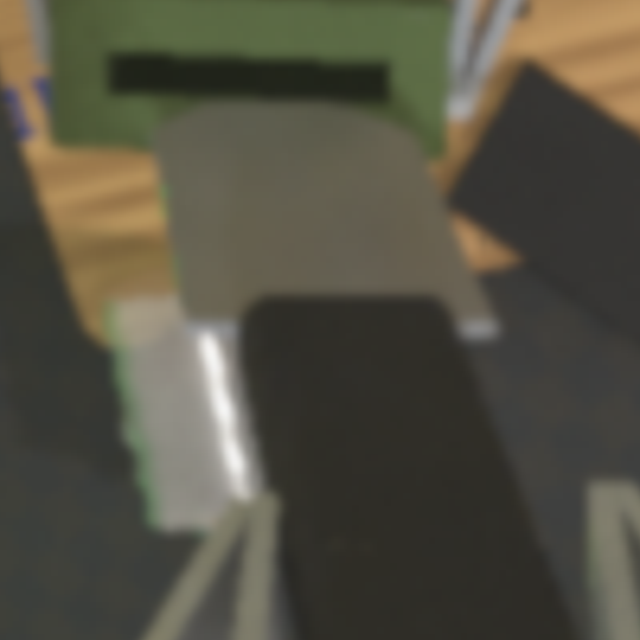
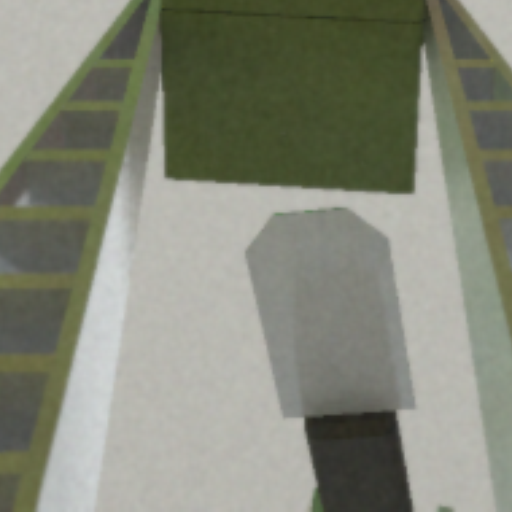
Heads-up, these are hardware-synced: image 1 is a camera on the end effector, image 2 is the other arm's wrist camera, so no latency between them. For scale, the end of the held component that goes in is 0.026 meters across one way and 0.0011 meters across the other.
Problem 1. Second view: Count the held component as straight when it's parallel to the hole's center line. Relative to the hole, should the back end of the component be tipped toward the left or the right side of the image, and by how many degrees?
Toward the left side, 10 degrees
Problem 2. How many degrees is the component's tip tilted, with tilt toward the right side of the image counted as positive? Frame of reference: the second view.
-10°
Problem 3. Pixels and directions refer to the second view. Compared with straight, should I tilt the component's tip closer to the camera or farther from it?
Farther from the camera.
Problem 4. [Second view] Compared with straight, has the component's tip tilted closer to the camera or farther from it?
Closer to the camera.
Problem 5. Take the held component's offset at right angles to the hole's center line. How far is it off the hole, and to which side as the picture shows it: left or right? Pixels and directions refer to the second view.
3 mm to the right
